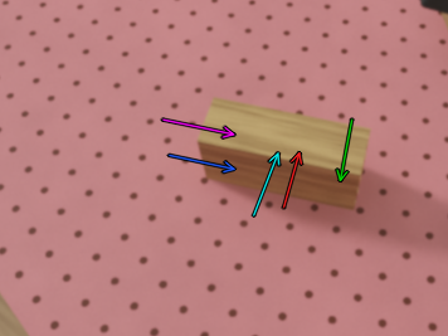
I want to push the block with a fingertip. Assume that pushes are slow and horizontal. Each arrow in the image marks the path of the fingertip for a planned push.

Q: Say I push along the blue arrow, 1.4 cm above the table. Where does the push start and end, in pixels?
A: From (168, 155) to (234, 169)

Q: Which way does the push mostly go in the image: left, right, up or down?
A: right

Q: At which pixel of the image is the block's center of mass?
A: (285, 154)

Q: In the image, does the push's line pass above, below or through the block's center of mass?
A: Below it

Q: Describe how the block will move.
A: It slides, and turns counterclockwise by about 10° (seen from above).
